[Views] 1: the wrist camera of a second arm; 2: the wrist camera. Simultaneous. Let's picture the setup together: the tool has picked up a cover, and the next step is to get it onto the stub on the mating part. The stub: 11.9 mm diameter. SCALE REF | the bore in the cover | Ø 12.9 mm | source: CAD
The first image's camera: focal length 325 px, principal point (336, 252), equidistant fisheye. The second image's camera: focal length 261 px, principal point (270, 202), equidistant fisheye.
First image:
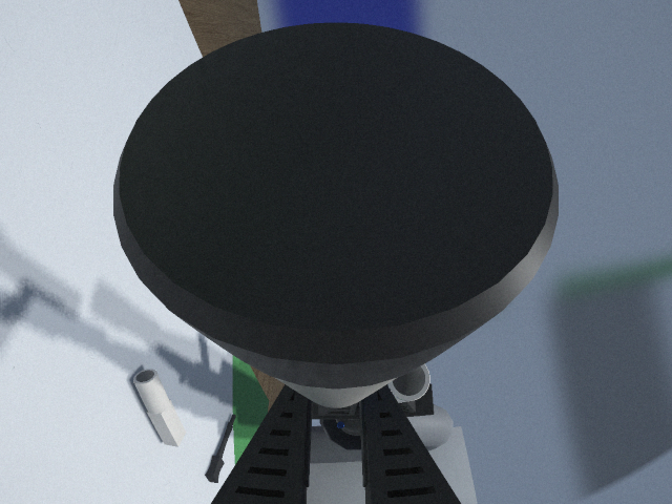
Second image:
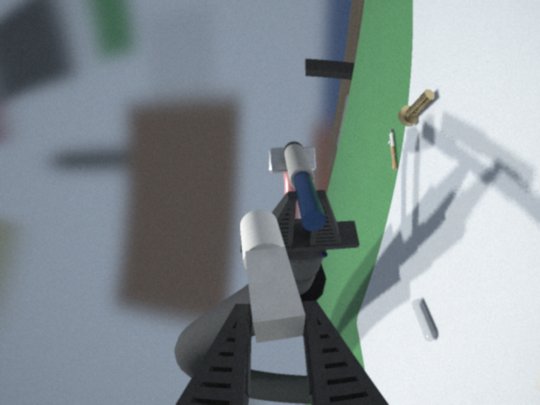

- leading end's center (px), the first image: (409, 378)
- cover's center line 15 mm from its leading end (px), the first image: (396, 382)
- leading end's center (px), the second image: (258, 224)
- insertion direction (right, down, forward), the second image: [-0.01, -0.50, 0.87]
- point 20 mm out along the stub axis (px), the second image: (321, 247)
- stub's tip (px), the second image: (314, 221)

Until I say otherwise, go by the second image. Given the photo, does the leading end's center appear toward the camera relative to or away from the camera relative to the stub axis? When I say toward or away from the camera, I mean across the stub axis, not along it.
toward

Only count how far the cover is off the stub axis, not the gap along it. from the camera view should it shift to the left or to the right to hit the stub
to the right

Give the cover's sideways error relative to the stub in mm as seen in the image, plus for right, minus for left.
-26 mm
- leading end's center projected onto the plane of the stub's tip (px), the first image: (412, 376)
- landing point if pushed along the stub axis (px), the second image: (259, 218)
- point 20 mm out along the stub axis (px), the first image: (336, 391)
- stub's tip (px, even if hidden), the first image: (336, 387)
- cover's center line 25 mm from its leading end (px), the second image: (265, 261)
